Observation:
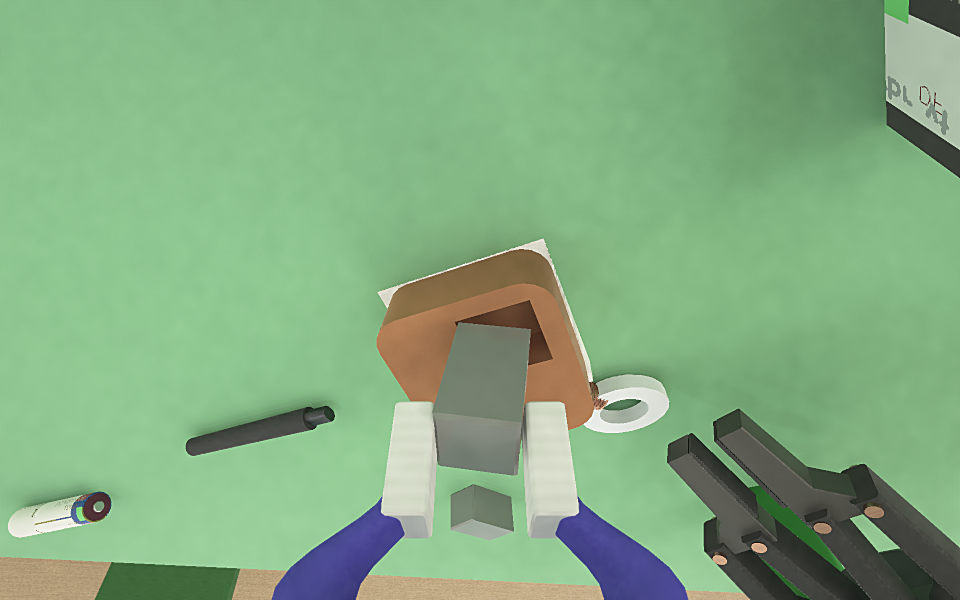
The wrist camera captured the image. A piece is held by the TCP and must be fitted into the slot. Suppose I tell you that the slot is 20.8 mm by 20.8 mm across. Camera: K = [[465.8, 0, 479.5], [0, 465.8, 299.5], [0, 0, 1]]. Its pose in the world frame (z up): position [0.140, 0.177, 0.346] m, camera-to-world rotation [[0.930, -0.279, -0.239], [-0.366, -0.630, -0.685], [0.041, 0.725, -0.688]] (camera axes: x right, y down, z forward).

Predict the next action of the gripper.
Swing the piece's back end 6.0° right and 3.2° toward the camera, pivoting on its tip. Turn it 21.4° counterclockwise, as seen from its back end. Shift the piece 2.8 mm right and 1.3 mm toward the camera. Then slide it straight in.

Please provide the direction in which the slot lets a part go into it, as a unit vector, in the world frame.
[0.00, -0.24, -0.97]

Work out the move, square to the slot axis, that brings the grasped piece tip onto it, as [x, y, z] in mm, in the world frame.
[3.0, 0.2, 0.0]

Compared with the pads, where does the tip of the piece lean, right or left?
Right

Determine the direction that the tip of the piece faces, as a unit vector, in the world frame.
[0.12, -0.22, -0.97]

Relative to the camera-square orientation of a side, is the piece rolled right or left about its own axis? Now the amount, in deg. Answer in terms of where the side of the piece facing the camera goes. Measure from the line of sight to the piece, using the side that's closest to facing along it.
Left, 7.0°
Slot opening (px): (504, 340)
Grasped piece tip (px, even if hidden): (494, 350)
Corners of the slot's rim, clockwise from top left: (454, 321), (529, 299), (553, 359), (482, 377)
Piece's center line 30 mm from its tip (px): (476, 444)
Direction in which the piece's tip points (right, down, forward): [0.15, -0.60, 0.79]
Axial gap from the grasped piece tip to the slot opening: 2.4 mm
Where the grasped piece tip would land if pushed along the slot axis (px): (494, 344)
